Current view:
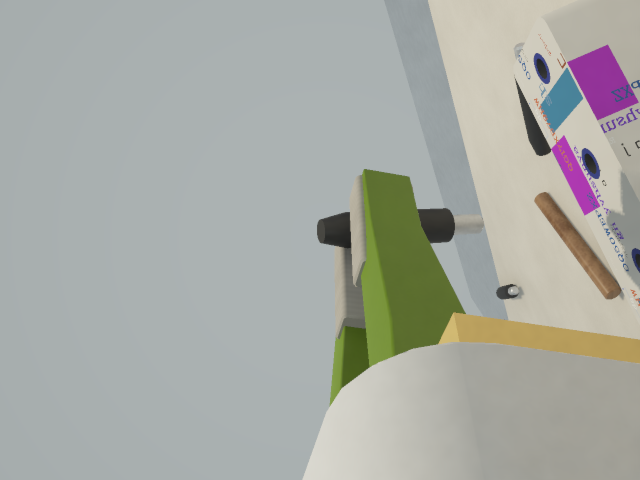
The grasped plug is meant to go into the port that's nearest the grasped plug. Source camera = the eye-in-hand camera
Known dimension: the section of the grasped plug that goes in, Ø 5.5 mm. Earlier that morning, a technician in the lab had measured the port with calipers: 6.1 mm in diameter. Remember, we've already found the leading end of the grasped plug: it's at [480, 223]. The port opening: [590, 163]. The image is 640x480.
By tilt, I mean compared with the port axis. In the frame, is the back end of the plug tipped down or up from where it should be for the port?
up
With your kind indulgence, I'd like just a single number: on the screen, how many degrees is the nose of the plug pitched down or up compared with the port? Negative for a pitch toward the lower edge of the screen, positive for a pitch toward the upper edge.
-17°
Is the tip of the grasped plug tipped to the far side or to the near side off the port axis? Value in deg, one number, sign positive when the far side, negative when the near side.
24
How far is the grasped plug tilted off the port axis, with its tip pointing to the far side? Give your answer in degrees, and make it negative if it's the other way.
24
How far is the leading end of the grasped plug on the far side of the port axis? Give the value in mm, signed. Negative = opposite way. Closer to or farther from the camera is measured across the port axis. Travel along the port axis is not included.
1.8
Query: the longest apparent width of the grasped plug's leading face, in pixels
14 px
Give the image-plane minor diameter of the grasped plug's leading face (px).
8 px
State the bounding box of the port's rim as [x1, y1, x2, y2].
[584, 153, 596, 173]
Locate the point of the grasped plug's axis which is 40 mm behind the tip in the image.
[347, 230]
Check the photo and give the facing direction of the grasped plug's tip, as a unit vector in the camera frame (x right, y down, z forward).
[0.93, -0.05, 0.35]
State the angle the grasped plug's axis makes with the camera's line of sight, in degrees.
56 degrees
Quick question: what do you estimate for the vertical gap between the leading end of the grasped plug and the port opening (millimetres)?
34.0 mm
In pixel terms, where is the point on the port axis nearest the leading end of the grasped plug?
[476, 212]
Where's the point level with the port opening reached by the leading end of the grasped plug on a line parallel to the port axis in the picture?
[593, 175]
